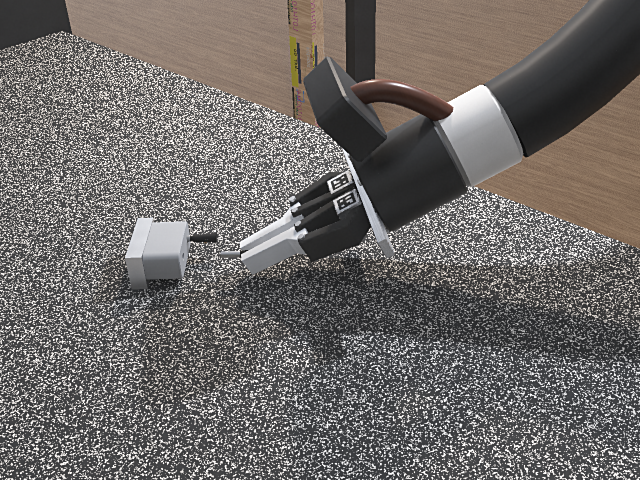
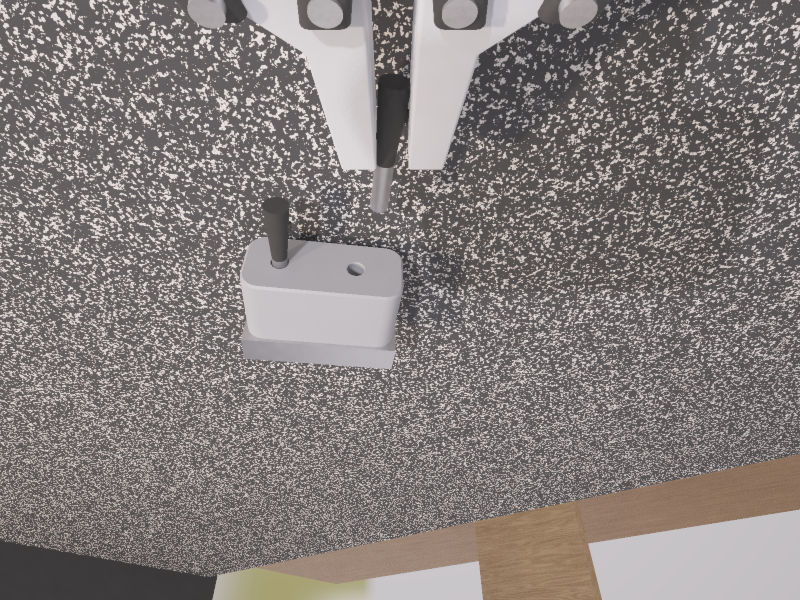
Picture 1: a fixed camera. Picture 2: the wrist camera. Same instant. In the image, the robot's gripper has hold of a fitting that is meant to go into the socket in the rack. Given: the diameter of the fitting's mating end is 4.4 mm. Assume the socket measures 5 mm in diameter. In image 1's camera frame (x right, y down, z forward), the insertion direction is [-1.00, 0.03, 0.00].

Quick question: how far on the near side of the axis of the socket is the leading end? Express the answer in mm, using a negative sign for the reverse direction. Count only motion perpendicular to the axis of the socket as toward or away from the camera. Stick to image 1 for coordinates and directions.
5.1

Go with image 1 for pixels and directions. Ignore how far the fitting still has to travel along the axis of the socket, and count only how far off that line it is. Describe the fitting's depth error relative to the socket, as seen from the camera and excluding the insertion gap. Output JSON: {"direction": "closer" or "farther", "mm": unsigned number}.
{"direction": "closer", "mm": 5.1}

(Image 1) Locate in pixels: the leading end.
(220, 254)

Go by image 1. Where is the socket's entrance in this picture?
(183, 256)

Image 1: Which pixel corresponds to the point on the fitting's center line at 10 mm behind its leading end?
(235, 254)

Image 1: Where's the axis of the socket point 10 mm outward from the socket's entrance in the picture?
(198, 256)

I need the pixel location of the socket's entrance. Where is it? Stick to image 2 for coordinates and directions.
(355, 268)

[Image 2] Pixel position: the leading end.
(378, 207)

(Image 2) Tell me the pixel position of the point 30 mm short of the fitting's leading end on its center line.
(394, 89)

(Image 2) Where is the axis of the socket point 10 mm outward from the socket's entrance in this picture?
(358, 244)

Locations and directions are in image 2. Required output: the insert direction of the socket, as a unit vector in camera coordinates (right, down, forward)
[-0.13, 0.65, 0.75]

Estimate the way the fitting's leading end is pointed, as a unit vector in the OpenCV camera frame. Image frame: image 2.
[-0.13, 0.65, 0.75]

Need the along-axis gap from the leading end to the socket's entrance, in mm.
26.3 mm

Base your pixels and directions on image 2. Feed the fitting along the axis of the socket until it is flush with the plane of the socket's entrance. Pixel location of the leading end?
(368, 278)

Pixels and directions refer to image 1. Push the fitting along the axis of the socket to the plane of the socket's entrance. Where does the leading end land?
(182, 256)

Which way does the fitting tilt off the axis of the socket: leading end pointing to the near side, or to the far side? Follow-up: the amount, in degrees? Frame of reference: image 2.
0 deg
